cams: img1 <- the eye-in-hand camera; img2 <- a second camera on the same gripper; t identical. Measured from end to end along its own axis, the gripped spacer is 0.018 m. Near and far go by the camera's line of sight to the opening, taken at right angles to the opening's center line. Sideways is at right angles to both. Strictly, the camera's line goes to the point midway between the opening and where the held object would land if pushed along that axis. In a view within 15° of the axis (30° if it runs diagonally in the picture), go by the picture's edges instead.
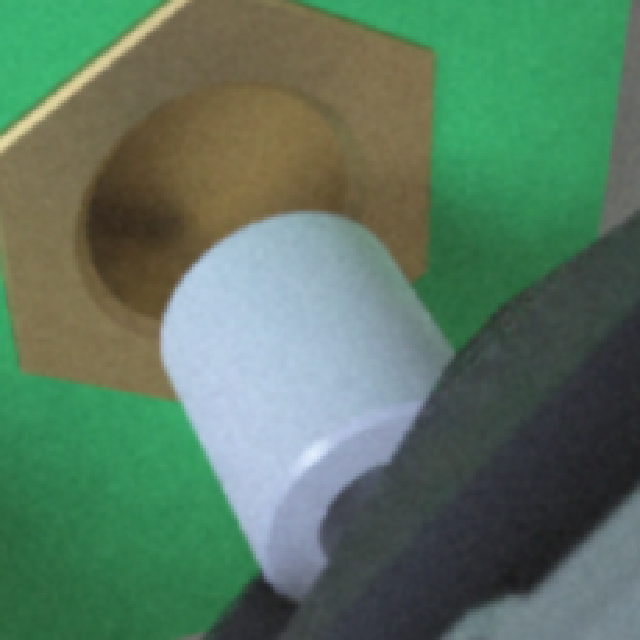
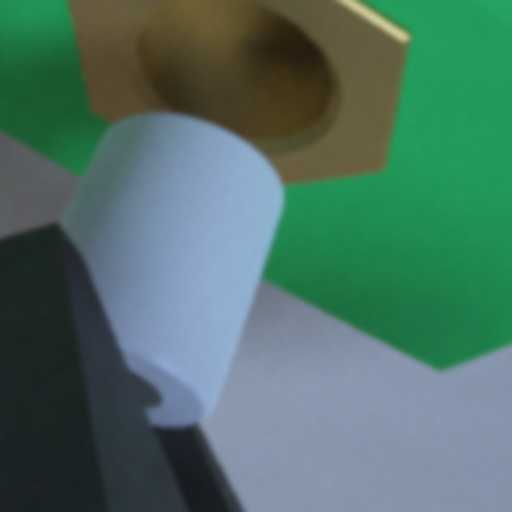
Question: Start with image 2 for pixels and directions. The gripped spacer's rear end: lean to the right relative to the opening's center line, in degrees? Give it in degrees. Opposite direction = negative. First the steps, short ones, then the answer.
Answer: Leading end at [189, 178]
10 mm back along its center line: [146, 283]
If it were straight, that would be at [146, 283]
The difference has a component of 0.0 px to the left
At about 13.56 px/mm, that's 0.0 / 13.56 = 0.0 mm
Its rear end leans asin(0.0 / 10) = 0° that way
=> 0
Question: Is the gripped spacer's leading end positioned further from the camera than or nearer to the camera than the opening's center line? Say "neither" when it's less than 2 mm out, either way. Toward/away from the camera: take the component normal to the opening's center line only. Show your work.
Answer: Image 2: leading end at [189, 178], opening at [229, 81]
Image 1: leading end at [280, 320], opening at [224, 221]
Let g be the gap along the axis, d the offset away from image 2's camera, and s the offset to the right in image 2
s ≈ 0.0 mm
In image 2 it looks 8.4 mm out along the axis: 0.76 g + 0.65 d = 8.4
In image 1 it looks 0.0 mm across the axis (right is positive): 0.99 d + 0.12 s = 0.0
Solving: g = 11.1 mm, d = 0.0 mm
=> neither
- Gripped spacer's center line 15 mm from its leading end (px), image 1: [370, 478]
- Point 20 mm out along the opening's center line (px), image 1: [331, 411]
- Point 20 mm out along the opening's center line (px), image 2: [151, 271]
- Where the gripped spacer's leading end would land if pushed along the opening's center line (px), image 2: [228, 81]
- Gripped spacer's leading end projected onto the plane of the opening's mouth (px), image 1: [224, 221]
